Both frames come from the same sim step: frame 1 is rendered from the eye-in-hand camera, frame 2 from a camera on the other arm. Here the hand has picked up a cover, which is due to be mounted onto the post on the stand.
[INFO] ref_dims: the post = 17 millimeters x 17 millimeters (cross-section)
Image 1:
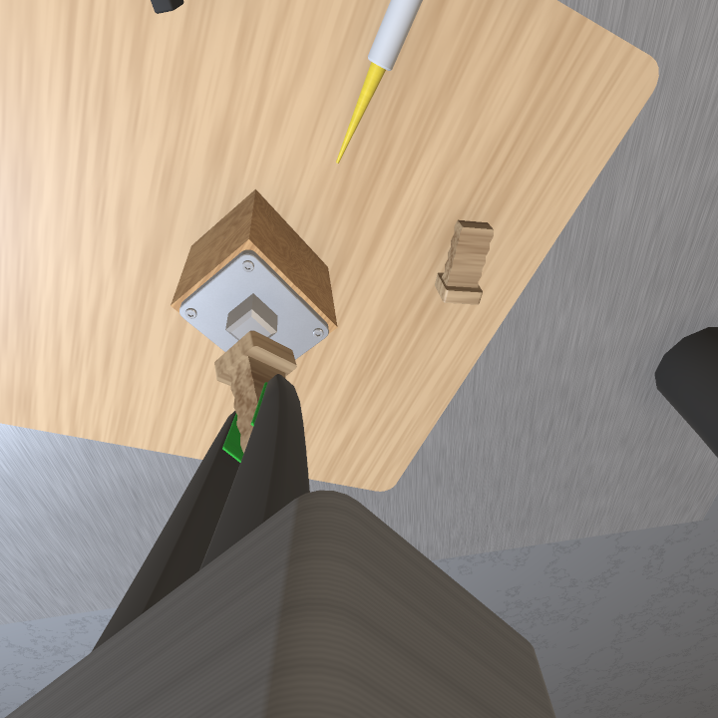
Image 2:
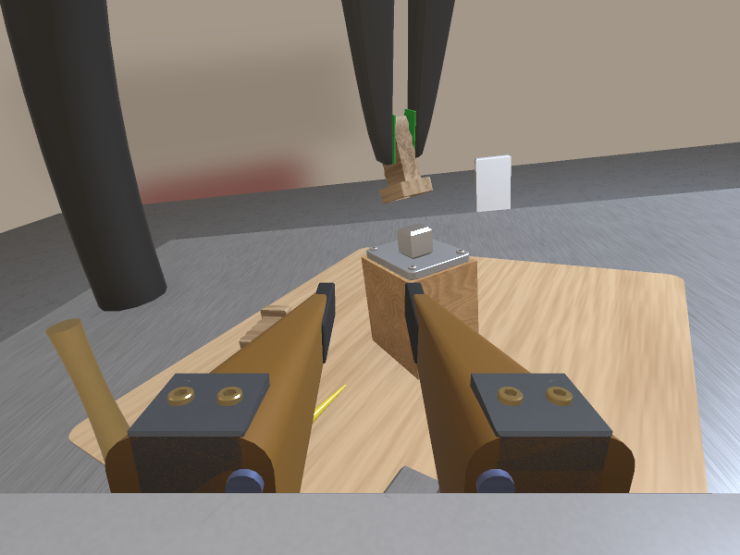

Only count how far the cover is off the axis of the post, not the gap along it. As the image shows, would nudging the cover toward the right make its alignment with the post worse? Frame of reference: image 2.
No
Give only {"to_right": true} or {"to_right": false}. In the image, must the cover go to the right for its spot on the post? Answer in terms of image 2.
{"to_right": true}
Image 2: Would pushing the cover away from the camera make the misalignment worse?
No
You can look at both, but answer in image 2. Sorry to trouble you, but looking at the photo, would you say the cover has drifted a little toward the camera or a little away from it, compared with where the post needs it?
toward
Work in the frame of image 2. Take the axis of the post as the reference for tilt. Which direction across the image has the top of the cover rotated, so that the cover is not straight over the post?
Left
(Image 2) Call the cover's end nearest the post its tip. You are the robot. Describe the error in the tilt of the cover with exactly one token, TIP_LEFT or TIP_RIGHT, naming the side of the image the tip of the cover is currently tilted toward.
TIP_RIGHT
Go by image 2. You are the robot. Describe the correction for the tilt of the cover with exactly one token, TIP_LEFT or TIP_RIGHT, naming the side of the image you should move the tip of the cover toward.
TIP_LEFT
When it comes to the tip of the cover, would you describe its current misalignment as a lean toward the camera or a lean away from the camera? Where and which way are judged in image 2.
Toward
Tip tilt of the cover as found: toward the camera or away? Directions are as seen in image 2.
As found, the tip is tilted 15° toward the camera.
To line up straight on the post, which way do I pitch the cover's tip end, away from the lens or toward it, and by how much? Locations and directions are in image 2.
Away from the lens, 15°
